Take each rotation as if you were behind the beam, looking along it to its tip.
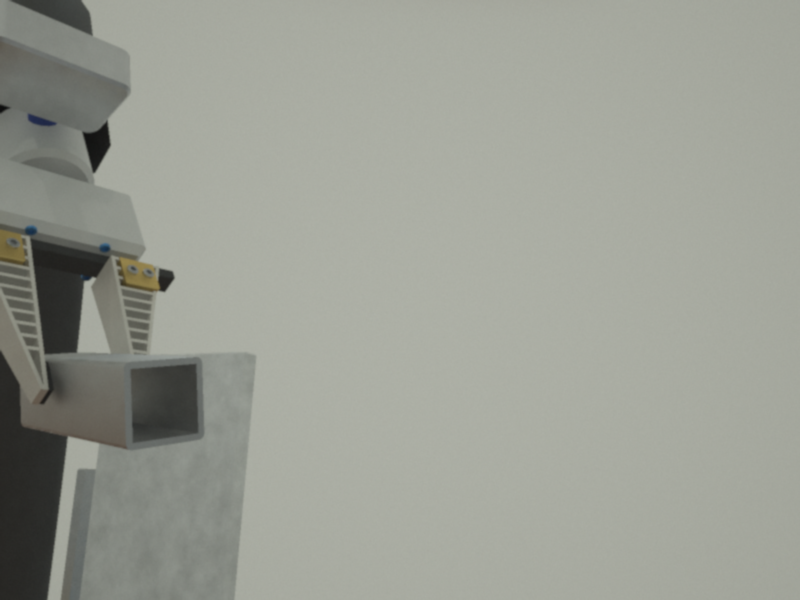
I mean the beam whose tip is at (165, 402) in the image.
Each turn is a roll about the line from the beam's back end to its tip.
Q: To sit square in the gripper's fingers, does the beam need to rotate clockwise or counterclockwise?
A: Counterclockwise
